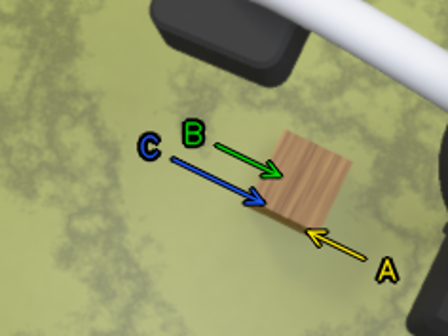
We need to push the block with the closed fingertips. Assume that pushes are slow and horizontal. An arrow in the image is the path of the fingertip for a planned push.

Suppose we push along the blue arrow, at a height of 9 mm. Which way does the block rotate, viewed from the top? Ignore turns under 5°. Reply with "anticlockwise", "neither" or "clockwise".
anticlockwise
